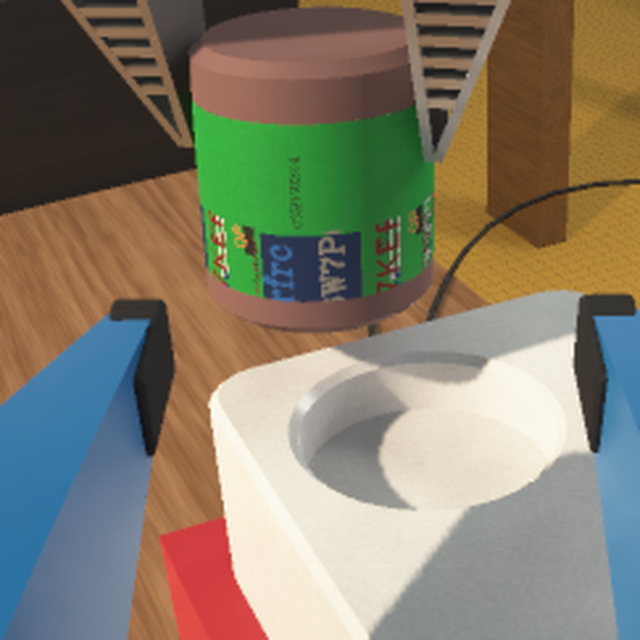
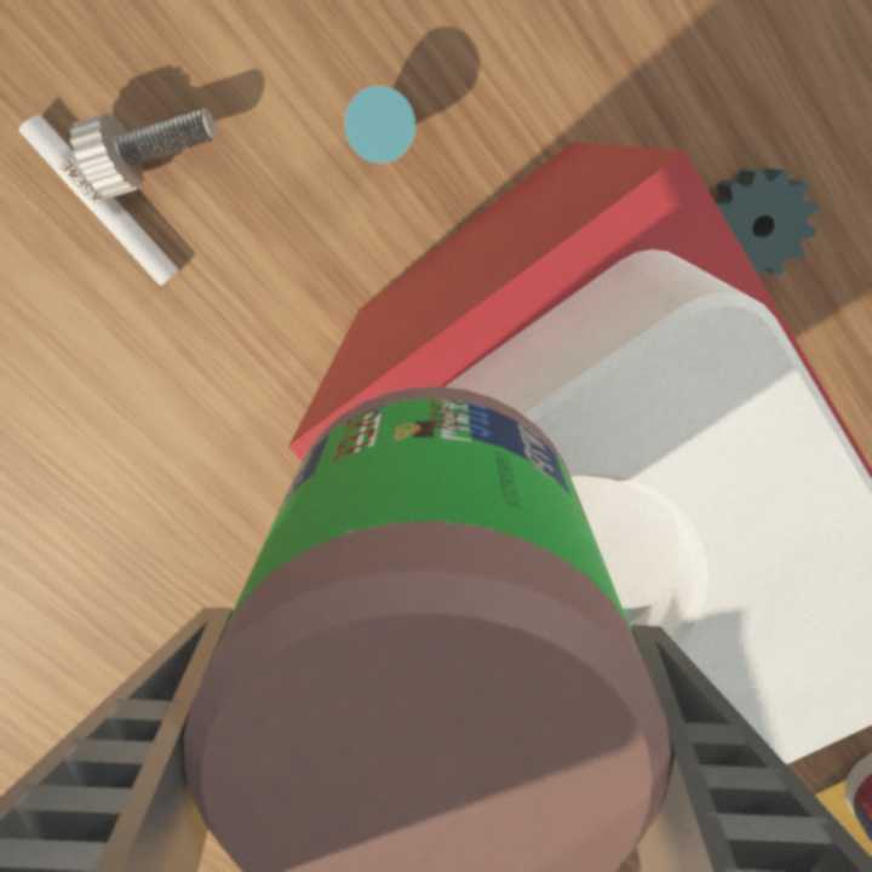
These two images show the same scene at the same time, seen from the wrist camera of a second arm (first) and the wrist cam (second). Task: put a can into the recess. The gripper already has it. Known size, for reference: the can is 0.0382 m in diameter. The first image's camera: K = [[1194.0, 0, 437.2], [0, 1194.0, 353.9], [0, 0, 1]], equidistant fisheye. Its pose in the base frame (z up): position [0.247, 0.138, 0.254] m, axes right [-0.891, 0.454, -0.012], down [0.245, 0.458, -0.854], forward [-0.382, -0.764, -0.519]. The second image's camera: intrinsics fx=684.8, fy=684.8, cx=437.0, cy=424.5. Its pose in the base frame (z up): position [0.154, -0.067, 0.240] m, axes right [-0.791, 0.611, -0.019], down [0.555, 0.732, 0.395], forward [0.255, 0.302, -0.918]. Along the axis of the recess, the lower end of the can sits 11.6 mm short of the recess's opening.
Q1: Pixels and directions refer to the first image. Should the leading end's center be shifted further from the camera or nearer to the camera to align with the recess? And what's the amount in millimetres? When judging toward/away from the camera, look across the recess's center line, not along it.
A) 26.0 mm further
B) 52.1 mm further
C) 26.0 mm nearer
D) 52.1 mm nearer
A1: C

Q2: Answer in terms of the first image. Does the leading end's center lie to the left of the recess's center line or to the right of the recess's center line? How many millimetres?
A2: Left, 16.2 mm

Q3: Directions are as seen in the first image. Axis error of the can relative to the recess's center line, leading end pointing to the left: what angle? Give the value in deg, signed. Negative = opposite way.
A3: 1

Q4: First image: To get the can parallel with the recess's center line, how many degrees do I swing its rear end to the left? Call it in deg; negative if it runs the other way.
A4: 1

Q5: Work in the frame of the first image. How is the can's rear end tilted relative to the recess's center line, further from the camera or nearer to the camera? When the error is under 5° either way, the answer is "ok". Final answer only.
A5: ok

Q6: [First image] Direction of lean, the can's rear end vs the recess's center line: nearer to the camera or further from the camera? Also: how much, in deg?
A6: Further, 1°
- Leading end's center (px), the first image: (320, 284)
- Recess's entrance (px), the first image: (427, 423)
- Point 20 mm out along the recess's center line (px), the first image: (424, 311)
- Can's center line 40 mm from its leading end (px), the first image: (311, 55)
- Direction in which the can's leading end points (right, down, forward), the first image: [0.00, 0.87, 0.50]
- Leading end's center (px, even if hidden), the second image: (433, 515)
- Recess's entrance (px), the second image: (572, 591)
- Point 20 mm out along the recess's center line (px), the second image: (595, 682)
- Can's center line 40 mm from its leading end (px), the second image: (427, 757)
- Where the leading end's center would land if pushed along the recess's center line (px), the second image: (435, 475)
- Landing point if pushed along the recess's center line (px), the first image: (324, 343)

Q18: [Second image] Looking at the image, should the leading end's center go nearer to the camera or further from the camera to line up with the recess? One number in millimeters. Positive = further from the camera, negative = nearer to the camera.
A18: 24.1

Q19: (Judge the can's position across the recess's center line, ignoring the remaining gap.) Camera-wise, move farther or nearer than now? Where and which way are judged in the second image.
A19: Farther
